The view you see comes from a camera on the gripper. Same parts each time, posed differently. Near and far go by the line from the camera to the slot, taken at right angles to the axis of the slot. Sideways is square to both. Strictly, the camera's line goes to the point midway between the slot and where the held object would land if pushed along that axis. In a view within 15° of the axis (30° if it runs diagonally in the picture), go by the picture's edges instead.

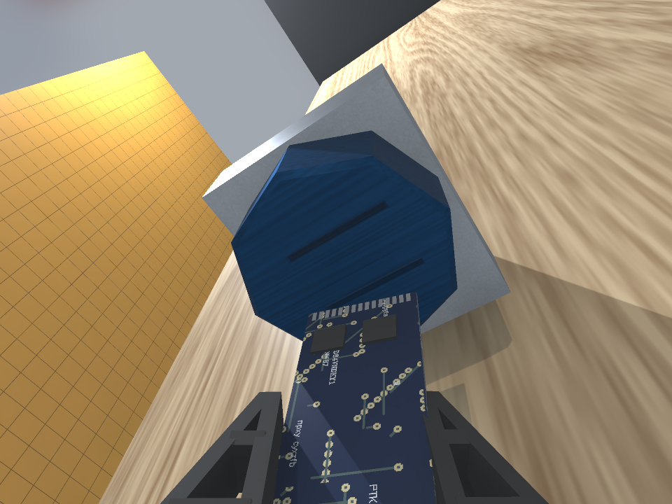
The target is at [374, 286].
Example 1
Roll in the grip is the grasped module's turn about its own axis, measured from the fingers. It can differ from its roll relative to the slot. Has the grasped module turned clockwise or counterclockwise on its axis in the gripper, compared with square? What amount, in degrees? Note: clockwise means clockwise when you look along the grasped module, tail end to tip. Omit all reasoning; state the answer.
18° counterclockwise

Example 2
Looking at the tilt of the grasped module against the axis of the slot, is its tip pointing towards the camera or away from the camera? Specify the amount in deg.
1° towards

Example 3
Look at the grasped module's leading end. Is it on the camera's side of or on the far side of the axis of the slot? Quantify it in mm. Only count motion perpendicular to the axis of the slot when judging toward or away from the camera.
3 mm to the far side

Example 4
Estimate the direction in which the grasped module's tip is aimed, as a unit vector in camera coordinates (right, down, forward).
[0.09, -0.50, 0.86]

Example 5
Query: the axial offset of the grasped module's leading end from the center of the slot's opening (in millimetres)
5

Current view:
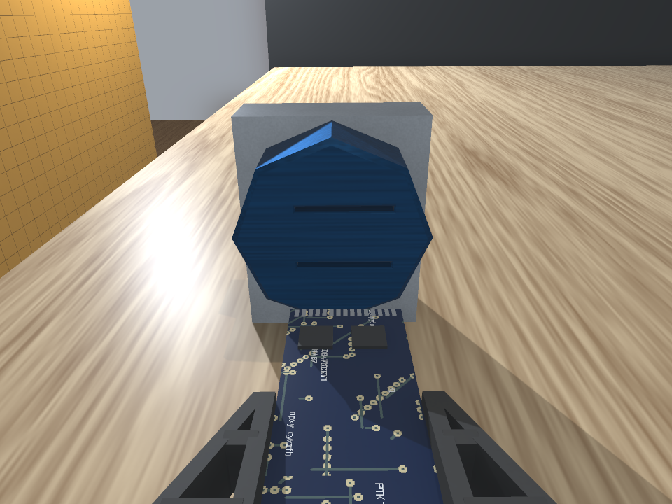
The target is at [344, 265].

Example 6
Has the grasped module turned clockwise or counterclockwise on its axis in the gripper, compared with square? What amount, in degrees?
0°

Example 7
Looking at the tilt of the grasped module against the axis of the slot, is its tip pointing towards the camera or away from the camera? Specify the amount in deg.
0°

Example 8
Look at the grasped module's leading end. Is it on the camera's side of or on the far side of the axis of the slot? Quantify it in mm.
0 mm

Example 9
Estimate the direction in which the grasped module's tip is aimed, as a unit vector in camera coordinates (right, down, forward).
[0.00, -0.45, 0.89]

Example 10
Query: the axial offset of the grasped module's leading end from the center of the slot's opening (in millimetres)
28

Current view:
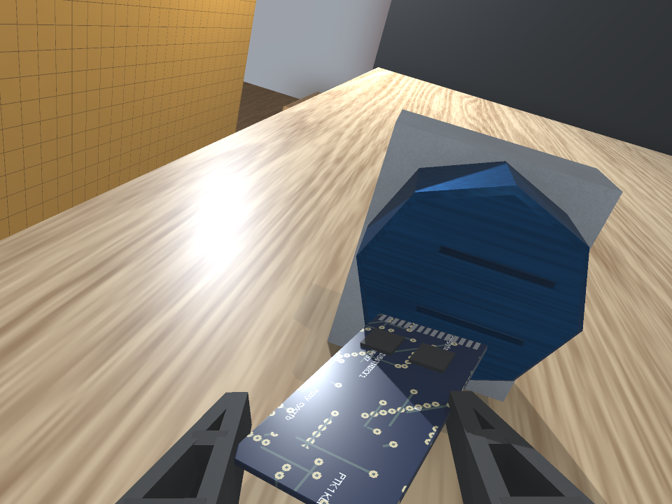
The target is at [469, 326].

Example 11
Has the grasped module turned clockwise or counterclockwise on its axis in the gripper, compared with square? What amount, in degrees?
2° clockwise

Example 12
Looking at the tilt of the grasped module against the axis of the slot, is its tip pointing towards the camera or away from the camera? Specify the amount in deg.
6° away

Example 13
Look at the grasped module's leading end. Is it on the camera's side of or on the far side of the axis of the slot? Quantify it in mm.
3 mm to the camera's side

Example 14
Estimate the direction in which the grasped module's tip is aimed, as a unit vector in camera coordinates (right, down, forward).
[0.52, -0.31, 0.80]

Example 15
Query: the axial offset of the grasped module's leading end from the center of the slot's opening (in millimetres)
7

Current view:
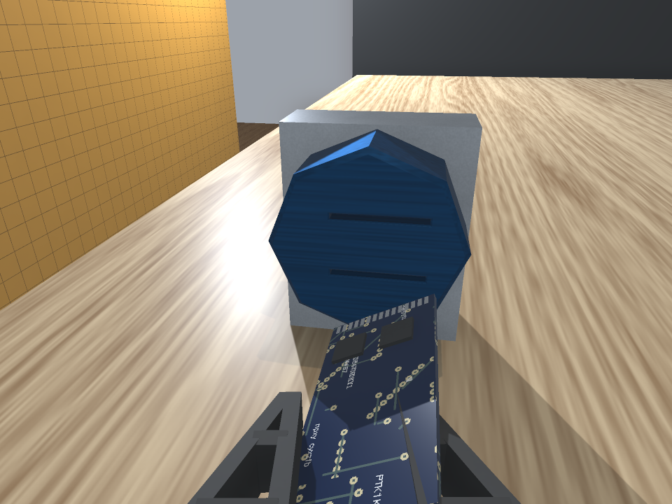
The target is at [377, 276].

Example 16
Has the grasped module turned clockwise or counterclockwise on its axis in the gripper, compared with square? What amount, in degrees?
27° counterclockwise

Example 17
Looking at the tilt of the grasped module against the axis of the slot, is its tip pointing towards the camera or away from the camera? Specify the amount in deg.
0°

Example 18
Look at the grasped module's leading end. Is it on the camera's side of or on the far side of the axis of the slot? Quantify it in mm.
2 mm to the camera's side

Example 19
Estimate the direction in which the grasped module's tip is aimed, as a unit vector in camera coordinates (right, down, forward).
[0.17, -0.43, 0.89]

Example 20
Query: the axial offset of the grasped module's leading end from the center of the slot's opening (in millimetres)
24

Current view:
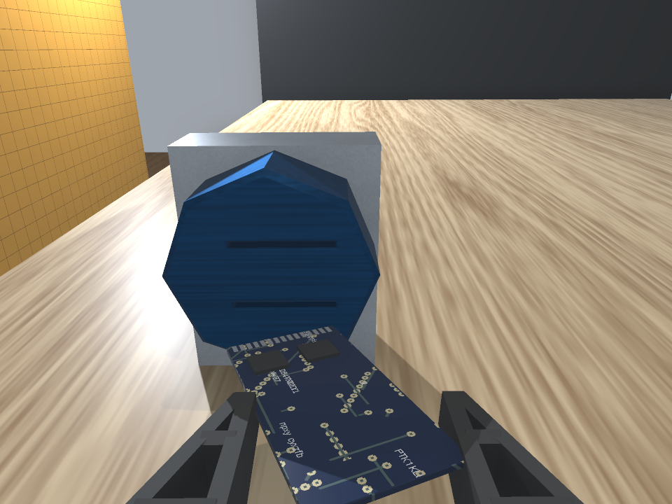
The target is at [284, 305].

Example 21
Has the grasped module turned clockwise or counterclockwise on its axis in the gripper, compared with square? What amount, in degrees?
2° counterclockwise

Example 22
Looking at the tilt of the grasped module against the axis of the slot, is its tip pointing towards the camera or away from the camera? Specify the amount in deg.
13° away

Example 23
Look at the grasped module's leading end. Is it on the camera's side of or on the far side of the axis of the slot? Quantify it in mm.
3 mm to the far side

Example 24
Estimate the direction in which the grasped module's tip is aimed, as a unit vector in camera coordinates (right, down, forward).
[-0.39, -0.23, 0.89]

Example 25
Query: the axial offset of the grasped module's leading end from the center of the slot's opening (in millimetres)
14

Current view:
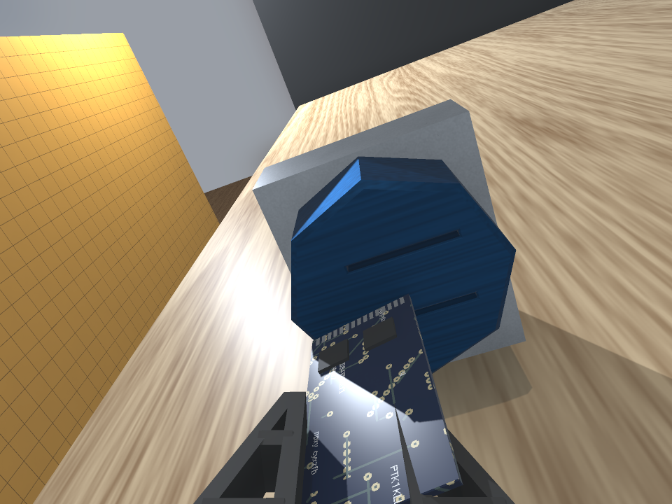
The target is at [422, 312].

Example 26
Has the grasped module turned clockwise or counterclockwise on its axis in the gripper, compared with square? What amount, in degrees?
30° counterclockwise

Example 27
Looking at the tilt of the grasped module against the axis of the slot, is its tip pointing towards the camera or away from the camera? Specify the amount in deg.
3° away

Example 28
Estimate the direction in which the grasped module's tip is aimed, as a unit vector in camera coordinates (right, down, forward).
[0.01, -0.38, 0.93]

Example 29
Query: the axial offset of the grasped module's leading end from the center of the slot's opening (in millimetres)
1

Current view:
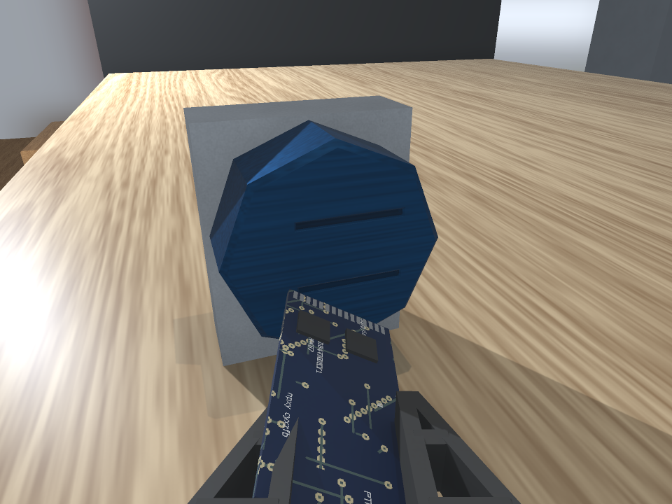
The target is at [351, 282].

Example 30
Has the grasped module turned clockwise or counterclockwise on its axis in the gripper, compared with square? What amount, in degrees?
26° clockwise

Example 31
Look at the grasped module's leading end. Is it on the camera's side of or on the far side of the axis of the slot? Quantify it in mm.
1 mm to the far side

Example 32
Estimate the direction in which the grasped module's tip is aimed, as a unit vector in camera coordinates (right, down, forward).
[0.00, -0.45, 0.89]

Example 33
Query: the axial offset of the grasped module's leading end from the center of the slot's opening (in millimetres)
7

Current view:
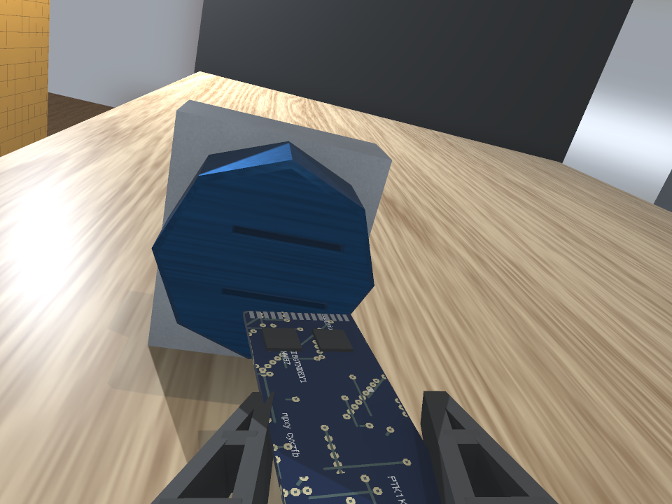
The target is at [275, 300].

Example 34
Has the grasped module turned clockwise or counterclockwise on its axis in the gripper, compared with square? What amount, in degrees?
13° clockwise

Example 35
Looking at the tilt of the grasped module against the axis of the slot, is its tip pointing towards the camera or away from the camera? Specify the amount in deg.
2° towards

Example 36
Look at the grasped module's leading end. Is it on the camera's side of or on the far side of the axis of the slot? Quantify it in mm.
1 mm to the camera's side

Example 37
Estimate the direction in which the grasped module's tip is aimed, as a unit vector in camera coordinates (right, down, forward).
[-0.28, -0.43, 0.86]

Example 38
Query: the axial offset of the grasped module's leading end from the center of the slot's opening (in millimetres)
11
